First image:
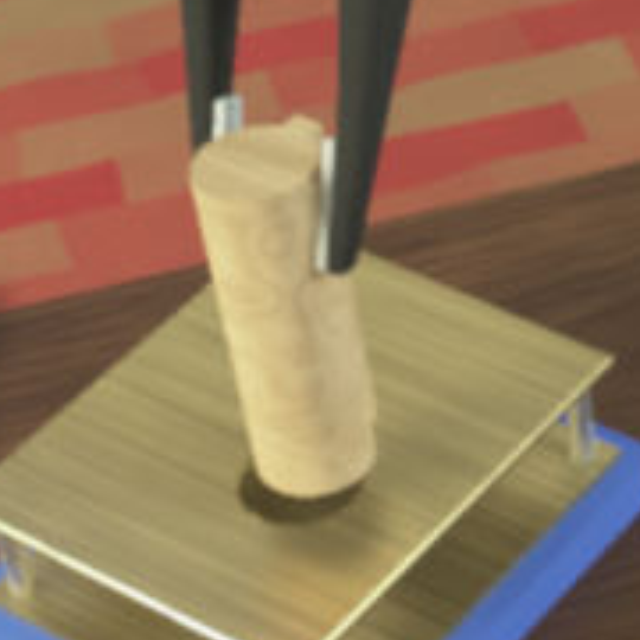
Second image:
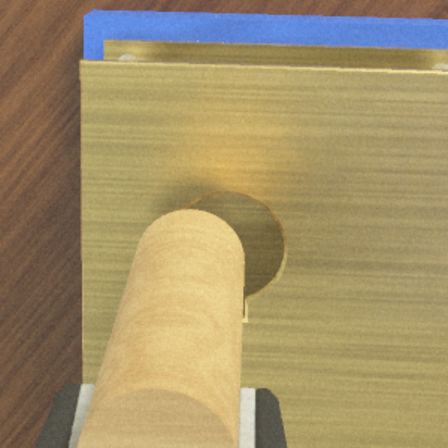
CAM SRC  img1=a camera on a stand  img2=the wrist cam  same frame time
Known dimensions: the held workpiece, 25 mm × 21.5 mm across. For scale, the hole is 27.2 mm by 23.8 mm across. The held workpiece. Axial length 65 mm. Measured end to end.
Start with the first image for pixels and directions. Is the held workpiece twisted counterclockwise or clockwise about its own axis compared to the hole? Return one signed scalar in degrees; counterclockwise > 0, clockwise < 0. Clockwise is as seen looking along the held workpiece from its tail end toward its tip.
0

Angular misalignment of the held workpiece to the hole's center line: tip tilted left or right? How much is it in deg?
1 degree right

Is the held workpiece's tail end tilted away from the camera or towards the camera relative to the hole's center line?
away

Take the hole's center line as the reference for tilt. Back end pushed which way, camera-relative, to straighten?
Toward the camera.

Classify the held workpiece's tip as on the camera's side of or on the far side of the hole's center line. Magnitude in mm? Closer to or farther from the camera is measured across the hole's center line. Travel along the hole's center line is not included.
5.7 mm to the camera's side

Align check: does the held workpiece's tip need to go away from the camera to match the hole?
yes
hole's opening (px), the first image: (300, 477)
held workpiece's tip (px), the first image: (316, 455)
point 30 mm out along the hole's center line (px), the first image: (275, 356)
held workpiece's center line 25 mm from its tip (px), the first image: (293, 348)
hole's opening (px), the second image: (227, 249)
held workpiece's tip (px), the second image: (190, 261)
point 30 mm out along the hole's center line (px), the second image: (214, 313)
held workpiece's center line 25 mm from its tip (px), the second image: (180, 321)
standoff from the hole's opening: 9.8 mm
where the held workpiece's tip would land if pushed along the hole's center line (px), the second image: (195, 242)
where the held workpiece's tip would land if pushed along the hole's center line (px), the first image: (324, 494)
